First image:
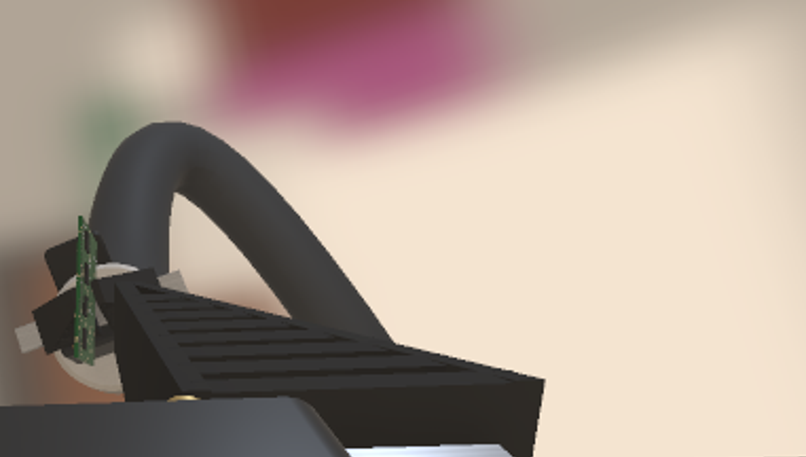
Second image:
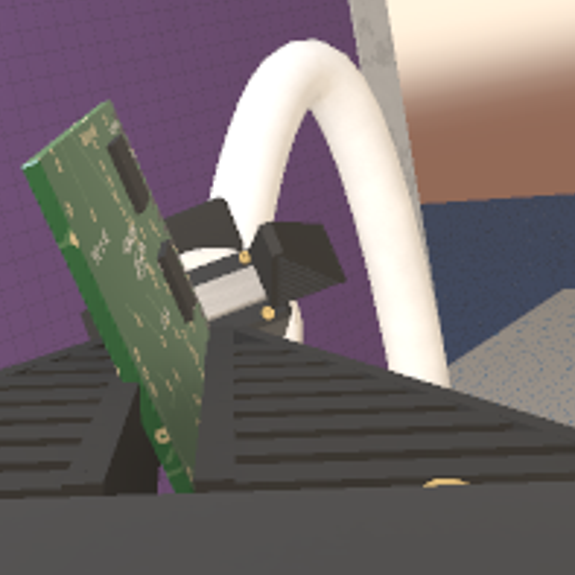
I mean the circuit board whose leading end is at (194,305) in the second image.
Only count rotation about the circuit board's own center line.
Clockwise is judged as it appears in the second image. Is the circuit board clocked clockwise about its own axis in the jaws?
no
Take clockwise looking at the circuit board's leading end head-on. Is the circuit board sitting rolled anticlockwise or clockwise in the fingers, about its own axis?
clockwise
